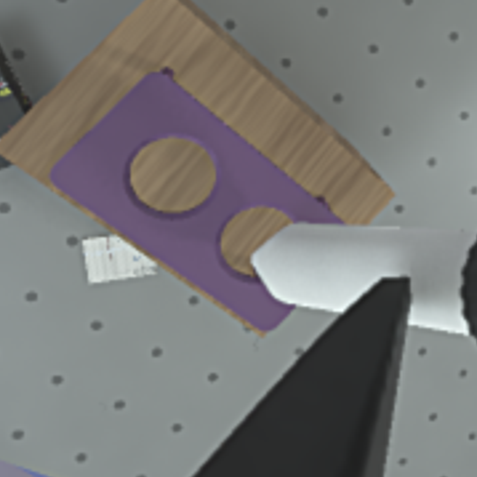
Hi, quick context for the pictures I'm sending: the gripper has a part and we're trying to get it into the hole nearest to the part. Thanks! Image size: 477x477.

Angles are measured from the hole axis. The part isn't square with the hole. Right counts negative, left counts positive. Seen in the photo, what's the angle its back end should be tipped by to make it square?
29.6°
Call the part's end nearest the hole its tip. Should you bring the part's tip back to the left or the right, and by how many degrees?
The right, 29.6°
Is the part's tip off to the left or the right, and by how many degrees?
The left, 29.6°
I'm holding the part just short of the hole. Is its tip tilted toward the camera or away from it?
Away from the camera.
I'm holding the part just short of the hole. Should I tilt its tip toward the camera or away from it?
Toward the camera.
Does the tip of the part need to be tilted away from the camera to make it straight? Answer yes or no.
no
